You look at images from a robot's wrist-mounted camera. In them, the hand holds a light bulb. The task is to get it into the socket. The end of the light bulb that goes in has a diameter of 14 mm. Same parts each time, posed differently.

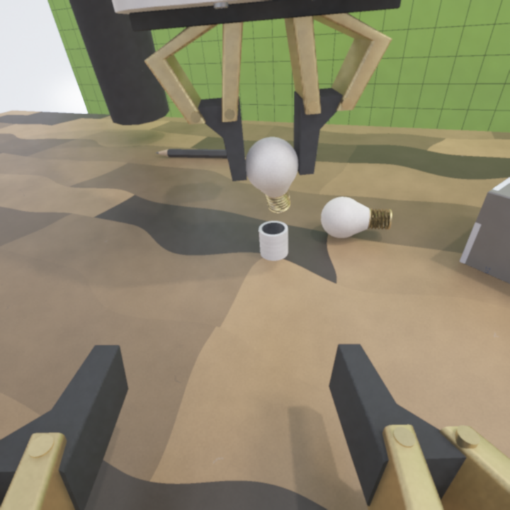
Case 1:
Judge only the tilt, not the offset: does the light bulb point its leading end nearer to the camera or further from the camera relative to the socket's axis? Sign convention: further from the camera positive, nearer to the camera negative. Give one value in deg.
+19.8
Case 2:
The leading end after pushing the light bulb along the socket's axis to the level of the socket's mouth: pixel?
(279, 228)
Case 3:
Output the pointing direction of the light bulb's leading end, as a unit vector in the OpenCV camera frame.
[0.20, 0.54, 0.82]
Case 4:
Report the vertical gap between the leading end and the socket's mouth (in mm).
16.4

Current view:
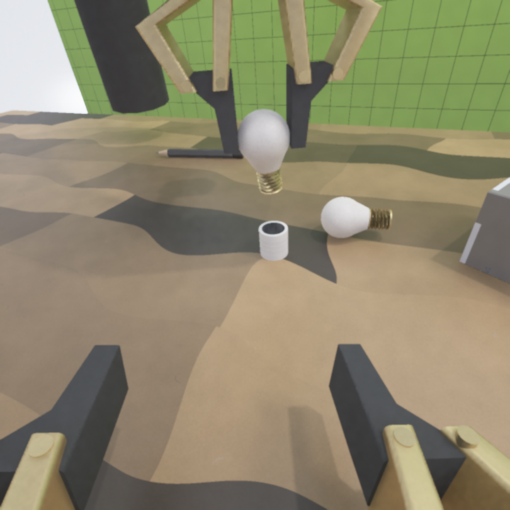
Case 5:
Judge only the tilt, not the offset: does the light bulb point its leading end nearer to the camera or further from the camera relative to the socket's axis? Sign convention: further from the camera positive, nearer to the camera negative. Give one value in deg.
+5.9
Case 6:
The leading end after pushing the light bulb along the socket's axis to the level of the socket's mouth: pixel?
(272, 226)
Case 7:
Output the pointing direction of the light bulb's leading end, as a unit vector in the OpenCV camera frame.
[0.17, 0.73, 0.66]
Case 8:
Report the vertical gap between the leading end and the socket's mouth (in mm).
26.0

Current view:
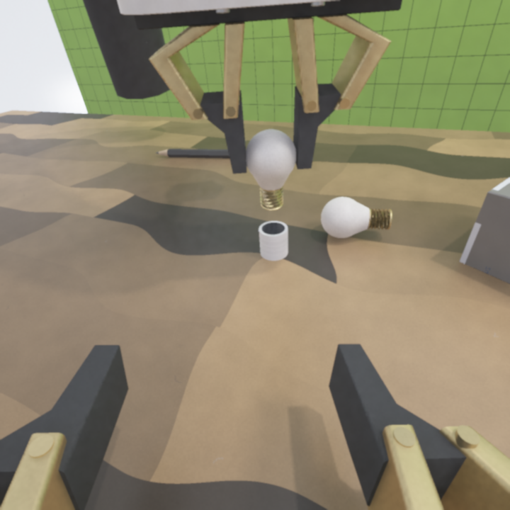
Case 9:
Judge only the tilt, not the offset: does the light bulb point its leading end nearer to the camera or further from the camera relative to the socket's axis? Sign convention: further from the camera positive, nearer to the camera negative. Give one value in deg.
+5.2
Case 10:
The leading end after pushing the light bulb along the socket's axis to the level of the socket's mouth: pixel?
(272, 226)
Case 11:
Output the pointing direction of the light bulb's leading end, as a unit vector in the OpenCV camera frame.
[0.06, 0.74, 0.67]
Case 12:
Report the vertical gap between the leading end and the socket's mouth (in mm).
15.7

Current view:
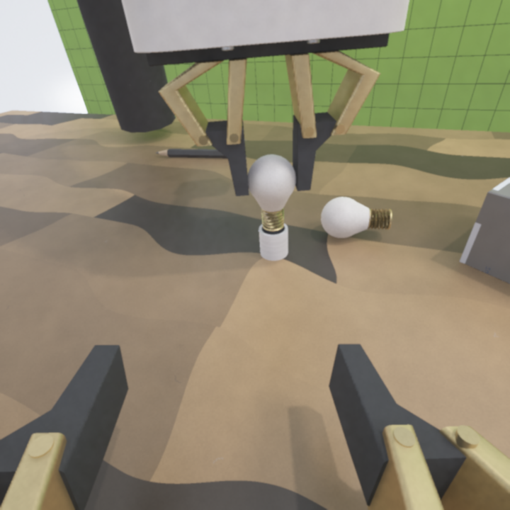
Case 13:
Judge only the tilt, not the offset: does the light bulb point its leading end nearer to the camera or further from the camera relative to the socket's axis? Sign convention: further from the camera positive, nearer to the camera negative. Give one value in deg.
0.0
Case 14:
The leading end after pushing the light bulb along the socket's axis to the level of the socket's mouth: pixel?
(273, 228)
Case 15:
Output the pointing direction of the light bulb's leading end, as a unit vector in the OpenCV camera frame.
[0.07, 0.80, 0.60]
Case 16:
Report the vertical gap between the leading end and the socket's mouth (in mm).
1.8

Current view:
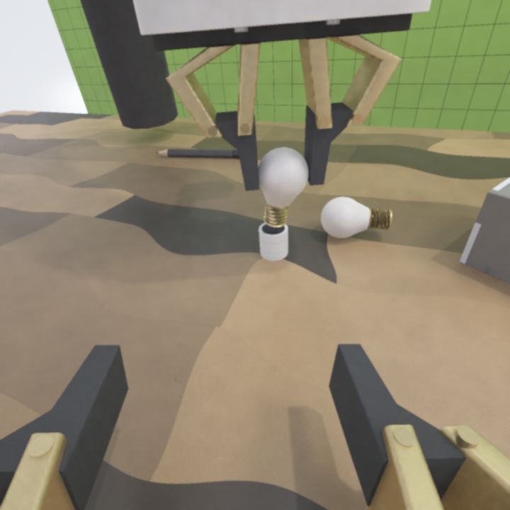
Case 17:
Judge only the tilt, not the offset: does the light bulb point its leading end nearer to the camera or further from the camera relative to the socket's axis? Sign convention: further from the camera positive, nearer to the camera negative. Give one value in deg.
+2.0
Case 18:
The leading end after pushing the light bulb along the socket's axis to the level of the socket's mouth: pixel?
(275, 232)
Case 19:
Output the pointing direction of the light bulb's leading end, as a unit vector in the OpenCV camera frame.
[-0.10, 0.77, 0.63]
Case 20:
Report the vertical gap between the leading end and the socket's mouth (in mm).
7.8

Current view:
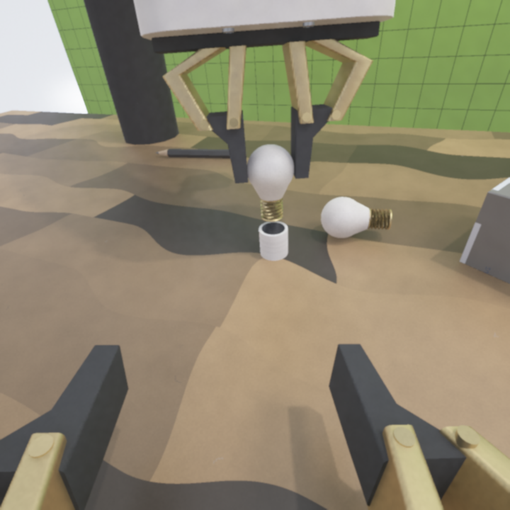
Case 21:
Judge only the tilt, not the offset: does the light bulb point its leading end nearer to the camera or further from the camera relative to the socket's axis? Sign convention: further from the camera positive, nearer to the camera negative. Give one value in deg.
-5.8
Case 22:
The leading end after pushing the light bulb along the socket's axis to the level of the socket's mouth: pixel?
(272, 224)
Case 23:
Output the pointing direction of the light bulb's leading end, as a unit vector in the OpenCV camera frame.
[0.06, 0.86, 0.51]
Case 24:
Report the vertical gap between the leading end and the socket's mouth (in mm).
5.3

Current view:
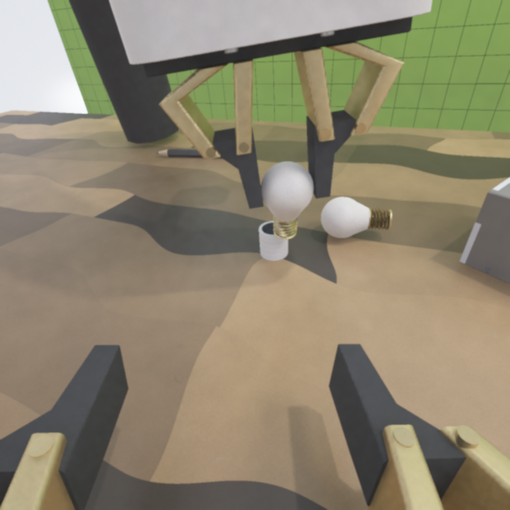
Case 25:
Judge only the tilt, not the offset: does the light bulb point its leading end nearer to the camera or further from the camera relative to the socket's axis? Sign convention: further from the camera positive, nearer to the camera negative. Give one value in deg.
+9.9
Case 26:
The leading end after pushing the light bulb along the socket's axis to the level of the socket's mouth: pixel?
(285, 237)
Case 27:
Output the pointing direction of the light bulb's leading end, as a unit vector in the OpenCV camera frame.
[0.04, 0.69, 0.73]
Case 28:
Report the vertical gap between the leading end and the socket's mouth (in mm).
3.8

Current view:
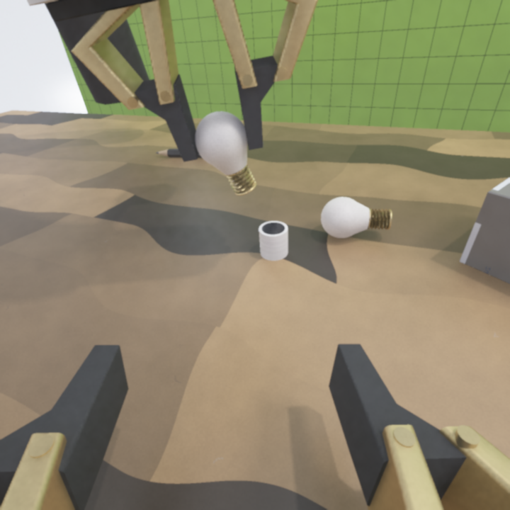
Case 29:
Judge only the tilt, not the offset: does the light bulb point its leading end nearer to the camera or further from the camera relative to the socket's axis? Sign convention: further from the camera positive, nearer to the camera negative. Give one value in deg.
+0.3
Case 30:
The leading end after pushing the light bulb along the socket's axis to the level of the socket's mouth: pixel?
(249, 229)
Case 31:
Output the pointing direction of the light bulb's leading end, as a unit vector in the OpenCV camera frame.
[0.40, 0.73, 0.55]
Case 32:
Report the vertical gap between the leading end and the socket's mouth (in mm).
27.9
